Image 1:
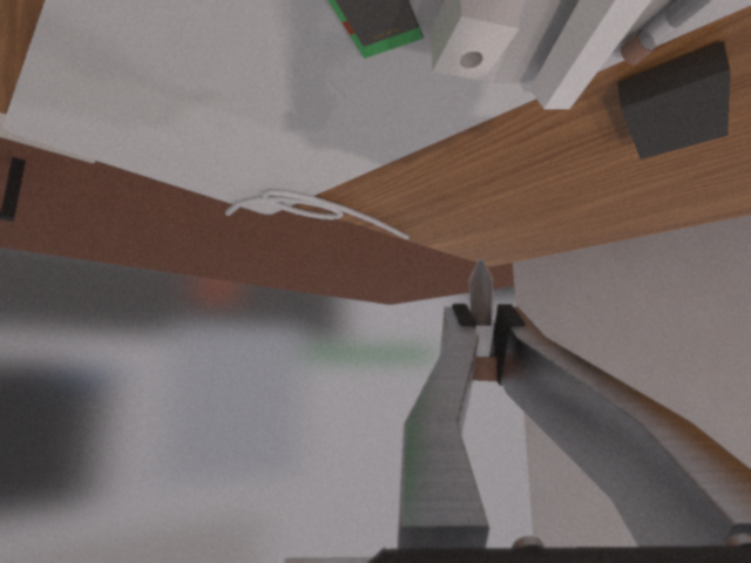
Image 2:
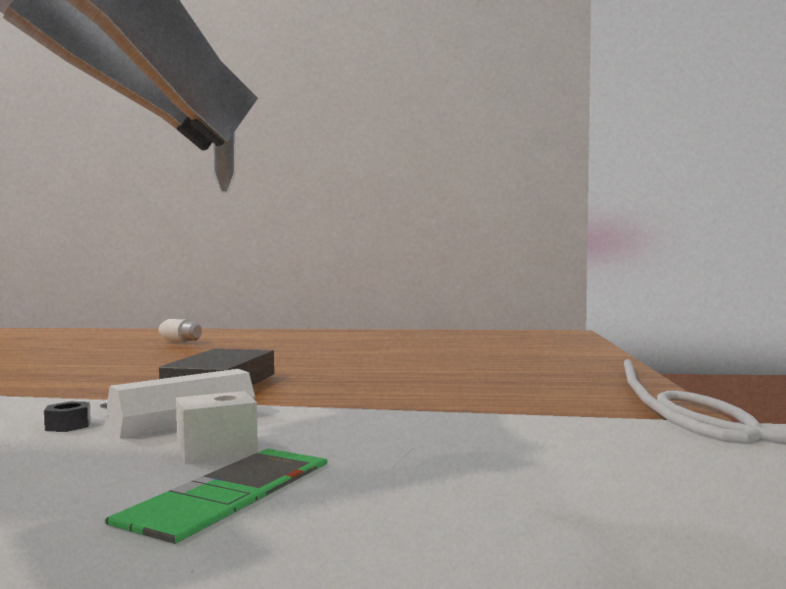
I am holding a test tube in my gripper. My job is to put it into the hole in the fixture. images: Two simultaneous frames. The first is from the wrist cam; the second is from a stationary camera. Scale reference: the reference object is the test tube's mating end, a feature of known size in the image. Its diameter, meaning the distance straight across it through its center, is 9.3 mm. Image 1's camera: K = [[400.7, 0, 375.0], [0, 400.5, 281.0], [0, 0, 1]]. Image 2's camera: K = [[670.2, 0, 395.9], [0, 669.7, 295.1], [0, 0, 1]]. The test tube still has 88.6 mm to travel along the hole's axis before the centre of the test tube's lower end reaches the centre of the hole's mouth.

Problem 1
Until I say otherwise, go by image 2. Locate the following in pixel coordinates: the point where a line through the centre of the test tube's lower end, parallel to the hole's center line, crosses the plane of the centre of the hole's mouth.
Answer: (229, 397)
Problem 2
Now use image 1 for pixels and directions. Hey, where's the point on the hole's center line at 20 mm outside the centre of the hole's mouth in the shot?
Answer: (473, 101)
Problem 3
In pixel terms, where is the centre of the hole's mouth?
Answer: (471, 60)
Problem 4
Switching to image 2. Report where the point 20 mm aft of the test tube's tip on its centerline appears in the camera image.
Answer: (224, 145)
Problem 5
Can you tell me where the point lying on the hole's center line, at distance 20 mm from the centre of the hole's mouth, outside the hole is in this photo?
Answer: (224, 352)
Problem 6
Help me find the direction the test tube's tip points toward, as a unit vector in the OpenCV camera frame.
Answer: [-0.04, 0.99, 0.11]
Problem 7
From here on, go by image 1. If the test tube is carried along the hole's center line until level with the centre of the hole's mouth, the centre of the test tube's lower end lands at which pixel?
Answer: (470, 63)
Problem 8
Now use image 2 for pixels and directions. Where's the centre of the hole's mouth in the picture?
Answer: (225, 398)
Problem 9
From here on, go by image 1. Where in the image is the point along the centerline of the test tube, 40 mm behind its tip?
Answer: (480, 363)
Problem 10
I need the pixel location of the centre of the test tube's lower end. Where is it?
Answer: (481, 259)
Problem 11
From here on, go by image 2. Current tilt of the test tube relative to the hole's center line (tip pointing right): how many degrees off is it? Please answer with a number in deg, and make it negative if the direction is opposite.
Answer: -1.9
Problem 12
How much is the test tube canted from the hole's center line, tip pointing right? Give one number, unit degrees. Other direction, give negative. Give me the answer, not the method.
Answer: -1.9
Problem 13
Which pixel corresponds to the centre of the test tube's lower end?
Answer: (224, 193)
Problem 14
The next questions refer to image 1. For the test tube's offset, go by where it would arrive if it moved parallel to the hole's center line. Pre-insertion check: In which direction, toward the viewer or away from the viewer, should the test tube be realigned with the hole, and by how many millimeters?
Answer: Toward the viewer, 1.9 mm
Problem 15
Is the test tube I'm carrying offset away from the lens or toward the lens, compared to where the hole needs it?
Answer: It's offset away from the lens.
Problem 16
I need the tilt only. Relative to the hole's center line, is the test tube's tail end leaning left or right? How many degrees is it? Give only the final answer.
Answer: Left, 3.1°
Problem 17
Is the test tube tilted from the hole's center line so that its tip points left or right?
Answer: Right
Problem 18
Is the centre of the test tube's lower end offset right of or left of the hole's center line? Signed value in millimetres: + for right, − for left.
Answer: -0.6
